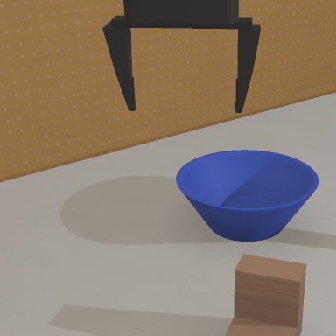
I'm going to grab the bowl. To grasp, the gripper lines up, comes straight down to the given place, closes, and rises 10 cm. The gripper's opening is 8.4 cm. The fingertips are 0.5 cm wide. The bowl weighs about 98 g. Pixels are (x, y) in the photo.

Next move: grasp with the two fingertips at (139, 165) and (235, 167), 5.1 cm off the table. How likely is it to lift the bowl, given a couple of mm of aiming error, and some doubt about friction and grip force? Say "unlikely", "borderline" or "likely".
unlikely
